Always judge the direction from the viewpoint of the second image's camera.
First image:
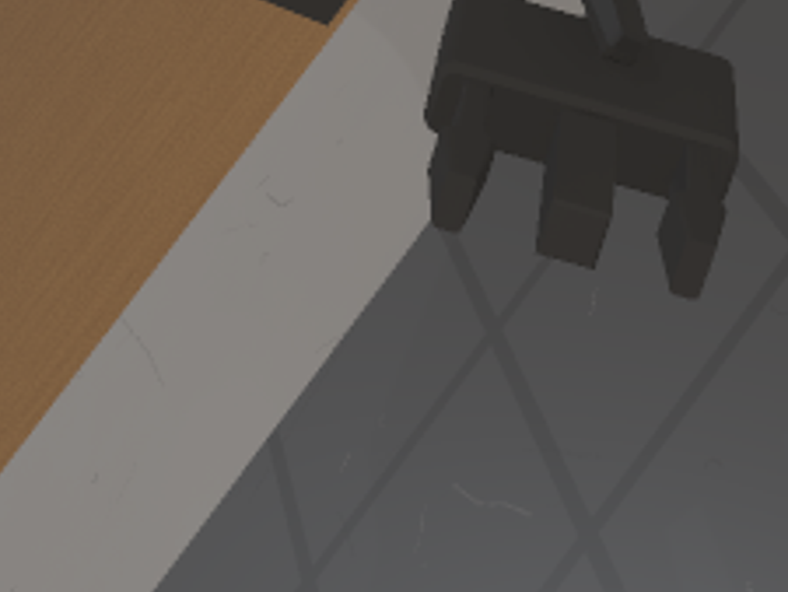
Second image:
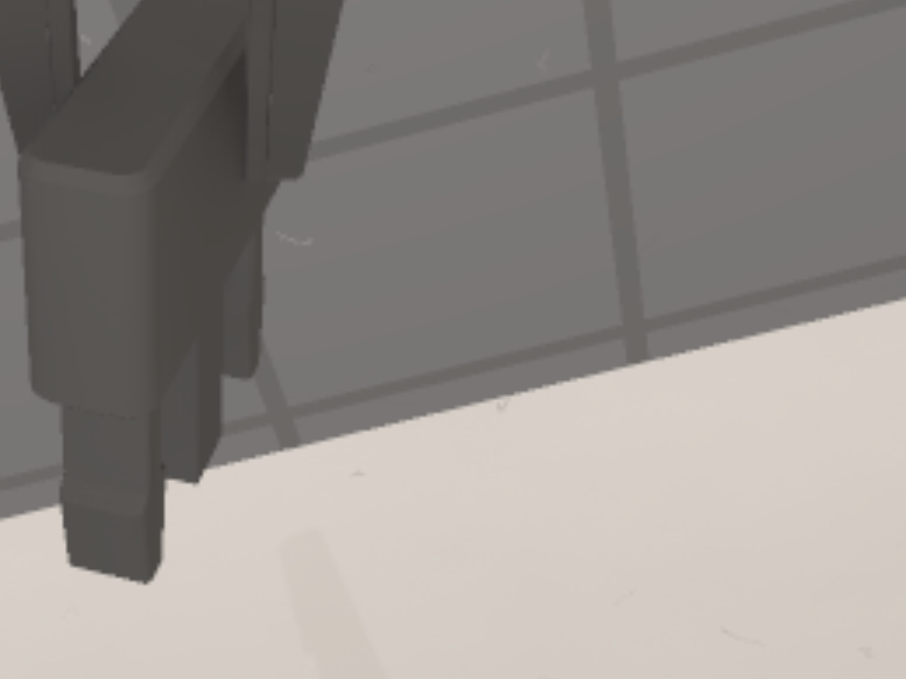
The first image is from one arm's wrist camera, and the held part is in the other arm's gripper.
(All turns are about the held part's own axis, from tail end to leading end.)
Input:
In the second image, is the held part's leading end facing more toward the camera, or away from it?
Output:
away

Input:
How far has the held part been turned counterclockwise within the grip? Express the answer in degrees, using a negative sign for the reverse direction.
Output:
-19

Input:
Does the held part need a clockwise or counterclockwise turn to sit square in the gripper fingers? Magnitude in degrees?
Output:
counterclockwise, 19°

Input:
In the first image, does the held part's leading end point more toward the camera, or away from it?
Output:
toward
